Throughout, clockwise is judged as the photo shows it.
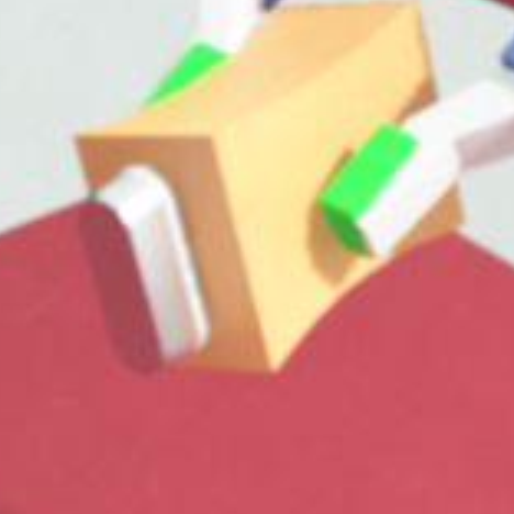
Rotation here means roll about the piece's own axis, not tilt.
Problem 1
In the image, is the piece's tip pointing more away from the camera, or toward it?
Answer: Toward

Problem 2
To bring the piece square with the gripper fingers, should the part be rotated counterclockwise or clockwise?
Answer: Clockwise

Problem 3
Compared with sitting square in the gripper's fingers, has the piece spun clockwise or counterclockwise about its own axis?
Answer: Counterclockwise
